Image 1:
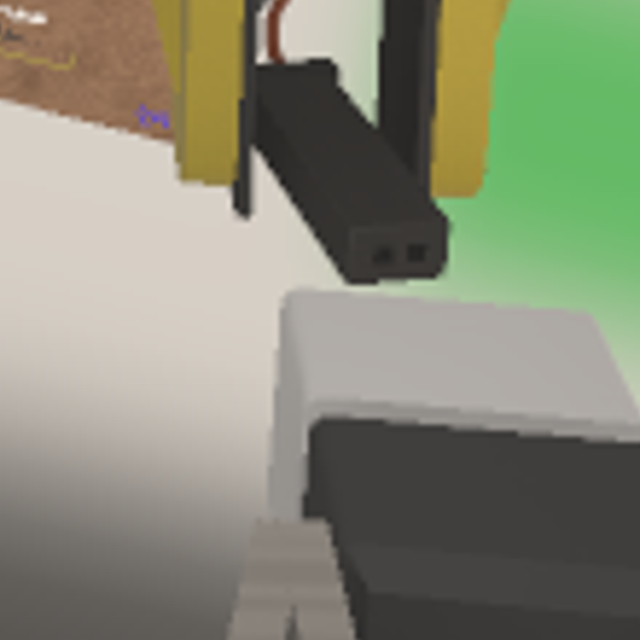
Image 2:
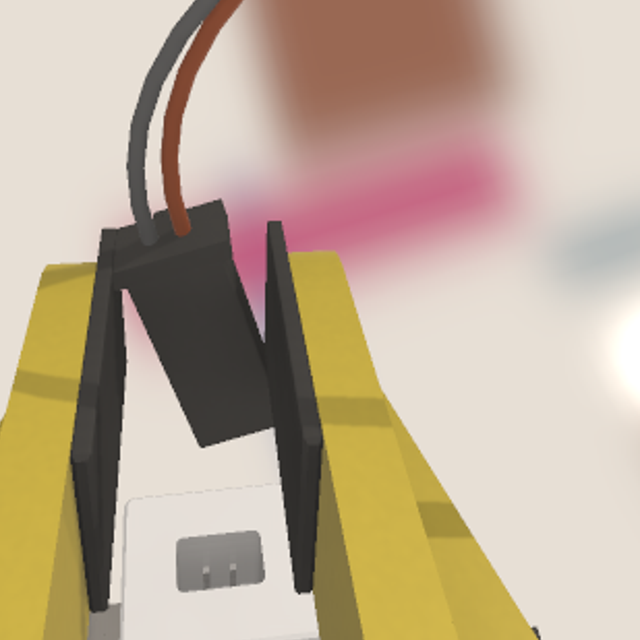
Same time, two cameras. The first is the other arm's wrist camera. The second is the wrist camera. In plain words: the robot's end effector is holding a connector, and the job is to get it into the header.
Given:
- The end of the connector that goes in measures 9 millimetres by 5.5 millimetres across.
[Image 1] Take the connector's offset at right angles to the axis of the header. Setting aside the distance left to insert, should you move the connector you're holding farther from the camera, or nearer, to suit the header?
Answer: Nearer
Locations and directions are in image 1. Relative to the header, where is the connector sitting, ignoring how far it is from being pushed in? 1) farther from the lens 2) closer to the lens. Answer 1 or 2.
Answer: 1
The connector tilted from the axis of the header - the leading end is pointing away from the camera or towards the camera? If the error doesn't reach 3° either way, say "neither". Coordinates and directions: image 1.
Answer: away
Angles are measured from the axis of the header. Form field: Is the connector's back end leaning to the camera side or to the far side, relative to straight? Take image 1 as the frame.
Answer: The back end leans 6° to the camera side.
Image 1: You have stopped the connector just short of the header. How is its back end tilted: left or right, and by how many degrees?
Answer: Left, 14°
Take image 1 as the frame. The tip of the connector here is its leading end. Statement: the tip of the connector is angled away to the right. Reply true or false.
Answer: true
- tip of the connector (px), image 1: (399, 254)
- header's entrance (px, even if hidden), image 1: (428, 409)
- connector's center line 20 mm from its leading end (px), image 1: (298, 117)
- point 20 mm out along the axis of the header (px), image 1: (372, 232)
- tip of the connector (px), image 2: (240, 415)
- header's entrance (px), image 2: (219, 560)
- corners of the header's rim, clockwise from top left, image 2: (175, 538), (259, 529), (266, 582), (176, 593)
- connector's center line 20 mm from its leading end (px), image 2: (182, 274)
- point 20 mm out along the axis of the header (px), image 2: (218, 436)
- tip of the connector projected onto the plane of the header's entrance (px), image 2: (239, 540)
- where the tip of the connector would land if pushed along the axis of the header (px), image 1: (460, 438)
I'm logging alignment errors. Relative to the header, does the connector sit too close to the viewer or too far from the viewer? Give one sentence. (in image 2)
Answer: It sits too far from the viewer.
